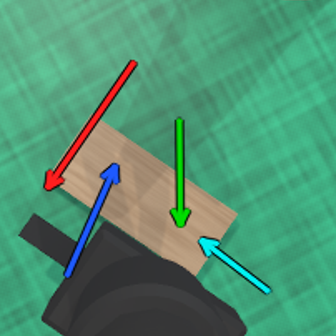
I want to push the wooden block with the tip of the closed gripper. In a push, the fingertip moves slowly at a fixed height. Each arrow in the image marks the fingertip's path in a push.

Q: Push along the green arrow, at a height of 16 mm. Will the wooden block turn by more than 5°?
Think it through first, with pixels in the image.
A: The push goes from [179, 120] to [180, 224].
In the image, it goes mostly down.
The center of mass is at [142, 194].
The push's line passes right of the center of mass.
Pushing down, right of the center of mass, turns it clockwise.
Answer: Yes.
